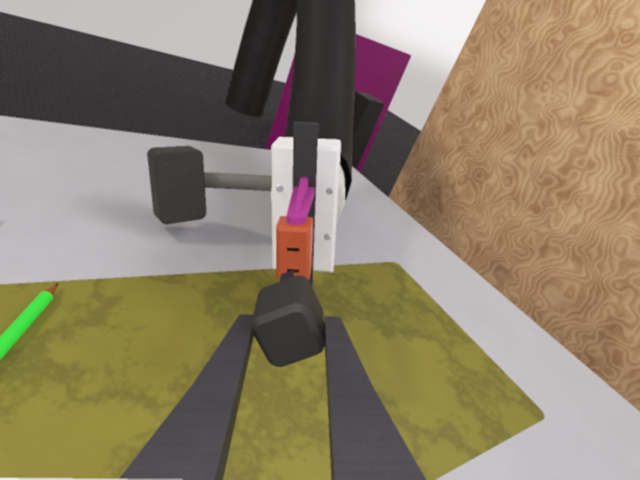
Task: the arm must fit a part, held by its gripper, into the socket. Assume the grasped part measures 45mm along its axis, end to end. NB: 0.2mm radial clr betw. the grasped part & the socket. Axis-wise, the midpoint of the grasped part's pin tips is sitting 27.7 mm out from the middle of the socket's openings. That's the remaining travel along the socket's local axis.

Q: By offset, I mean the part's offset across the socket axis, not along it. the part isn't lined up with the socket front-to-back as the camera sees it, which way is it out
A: forward, toward the camera
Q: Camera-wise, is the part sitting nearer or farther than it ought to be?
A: nearer
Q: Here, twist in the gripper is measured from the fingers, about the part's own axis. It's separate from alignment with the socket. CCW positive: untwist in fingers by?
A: -24°
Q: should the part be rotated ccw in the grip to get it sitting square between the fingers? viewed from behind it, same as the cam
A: no
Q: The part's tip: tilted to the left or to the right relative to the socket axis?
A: left
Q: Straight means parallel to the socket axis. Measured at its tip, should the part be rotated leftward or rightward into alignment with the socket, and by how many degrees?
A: Rightward, 3°
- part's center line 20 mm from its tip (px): [290, 305]
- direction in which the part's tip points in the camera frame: [-0.02, -0.36, 0.93]
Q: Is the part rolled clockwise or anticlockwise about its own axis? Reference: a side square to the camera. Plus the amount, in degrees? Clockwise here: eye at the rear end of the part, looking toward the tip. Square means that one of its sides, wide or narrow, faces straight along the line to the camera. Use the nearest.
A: 28 degrees anticlockwise
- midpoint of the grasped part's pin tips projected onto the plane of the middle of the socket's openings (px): [298, 259]
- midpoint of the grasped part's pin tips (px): [292, 283]
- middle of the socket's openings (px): [293, 260]
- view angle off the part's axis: 28 degrees
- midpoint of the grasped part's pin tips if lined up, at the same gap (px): [287, 284]
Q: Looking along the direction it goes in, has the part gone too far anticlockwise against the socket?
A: Yes
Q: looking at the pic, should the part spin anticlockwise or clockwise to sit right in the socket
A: clockwise
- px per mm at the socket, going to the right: 1.8
